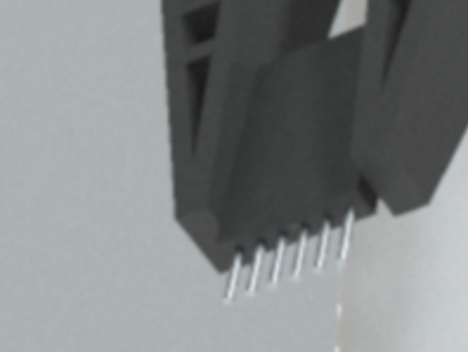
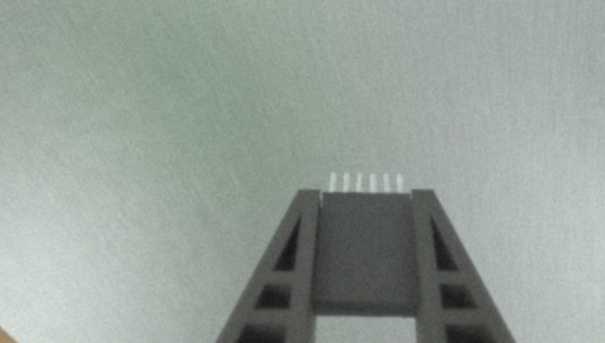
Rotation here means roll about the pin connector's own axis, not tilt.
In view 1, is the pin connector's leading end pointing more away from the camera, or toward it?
toward
